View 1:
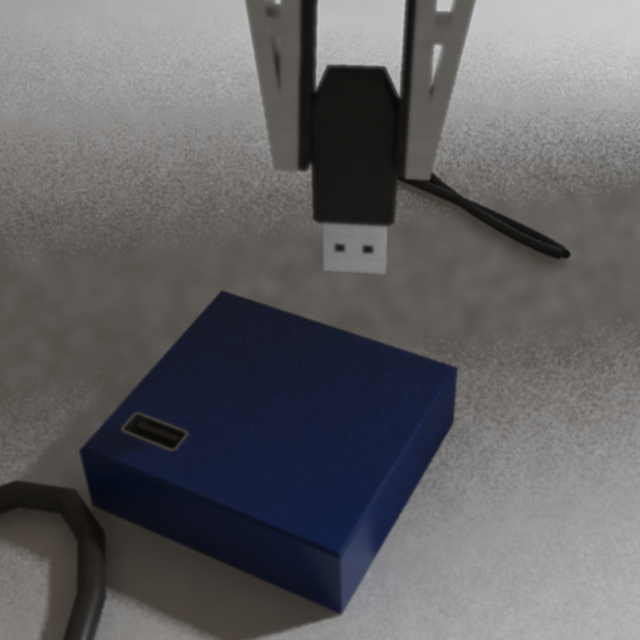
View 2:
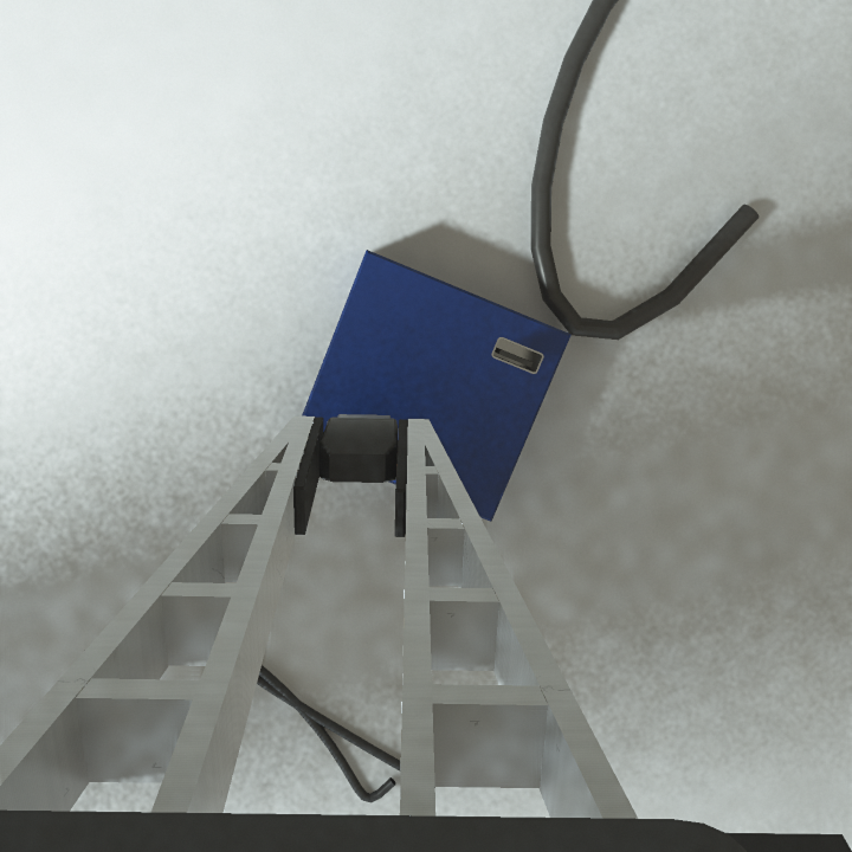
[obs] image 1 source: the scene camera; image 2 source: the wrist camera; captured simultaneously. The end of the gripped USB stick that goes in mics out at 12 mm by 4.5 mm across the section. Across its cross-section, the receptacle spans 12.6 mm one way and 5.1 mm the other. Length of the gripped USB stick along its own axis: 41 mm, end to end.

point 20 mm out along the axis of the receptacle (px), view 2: (529, 361)
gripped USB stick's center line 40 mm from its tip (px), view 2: (357, 467)
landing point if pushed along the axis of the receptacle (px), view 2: (367, 404)
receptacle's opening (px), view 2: (517, 355)
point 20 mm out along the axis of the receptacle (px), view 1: (142, 361)
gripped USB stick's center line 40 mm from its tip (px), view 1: (355, 76)
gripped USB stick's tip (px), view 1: (355, 266)
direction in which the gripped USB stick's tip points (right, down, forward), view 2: [-0.04, -0.20, 0.98]
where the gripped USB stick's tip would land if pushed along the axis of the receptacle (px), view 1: (356, 395)
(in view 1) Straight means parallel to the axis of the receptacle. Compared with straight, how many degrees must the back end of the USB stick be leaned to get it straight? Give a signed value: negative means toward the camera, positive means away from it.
-3°
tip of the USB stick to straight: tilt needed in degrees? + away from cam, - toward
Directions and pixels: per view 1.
+3°
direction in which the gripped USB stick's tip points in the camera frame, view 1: [0.04, 0.80, 0.60]
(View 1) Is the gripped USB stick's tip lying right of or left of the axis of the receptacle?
right
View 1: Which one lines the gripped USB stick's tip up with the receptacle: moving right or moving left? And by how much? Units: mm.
left, 42.6 mm
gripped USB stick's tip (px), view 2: (364, 424)
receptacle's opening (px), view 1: (154, 431)
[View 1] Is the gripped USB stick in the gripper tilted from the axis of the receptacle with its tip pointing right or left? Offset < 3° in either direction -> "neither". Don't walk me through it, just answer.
neither
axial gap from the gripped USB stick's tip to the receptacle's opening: 35.1 mm
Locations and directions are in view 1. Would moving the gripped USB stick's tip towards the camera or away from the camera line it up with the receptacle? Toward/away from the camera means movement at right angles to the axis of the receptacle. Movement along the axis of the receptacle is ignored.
towards
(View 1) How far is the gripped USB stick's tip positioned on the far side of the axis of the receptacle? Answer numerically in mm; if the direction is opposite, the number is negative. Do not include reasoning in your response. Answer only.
4.9
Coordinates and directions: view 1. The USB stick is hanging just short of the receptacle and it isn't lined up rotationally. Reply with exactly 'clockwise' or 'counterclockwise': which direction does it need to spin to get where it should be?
clockwise
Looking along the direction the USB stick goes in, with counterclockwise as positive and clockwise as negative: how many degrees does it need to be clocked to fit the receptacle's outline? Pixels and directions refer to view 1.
-21°
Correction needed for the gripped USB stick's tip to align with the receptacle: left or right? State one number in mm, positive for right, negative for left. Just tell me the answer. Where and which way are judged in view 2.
40.7
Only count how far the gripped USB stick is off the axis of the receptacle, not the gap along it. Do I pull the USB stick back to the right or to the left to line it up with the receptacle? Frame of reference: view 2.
right
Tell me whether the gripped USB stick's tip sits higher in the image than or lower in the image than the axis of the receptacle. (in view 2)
lower
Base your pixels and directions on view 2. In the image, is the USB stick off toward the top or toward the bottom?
Bottom
